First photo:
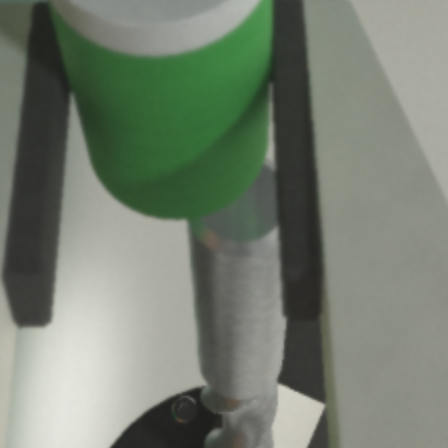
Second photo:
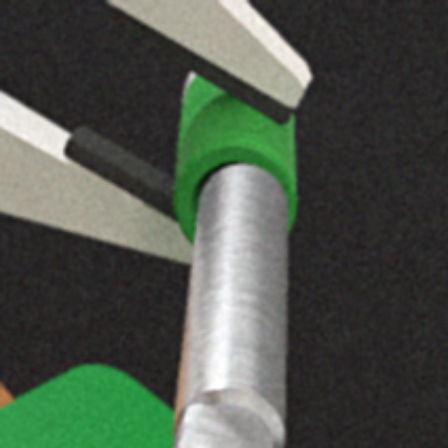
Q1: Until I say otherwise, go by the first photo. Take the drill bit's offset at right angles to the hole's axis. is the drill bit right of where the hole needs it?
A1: yes

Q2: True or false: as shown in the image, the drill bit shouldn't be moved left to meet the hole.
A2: False

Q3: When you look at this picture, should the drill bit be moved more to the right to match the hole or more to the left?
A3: left

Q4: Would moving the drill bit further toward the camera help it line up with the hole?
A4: No
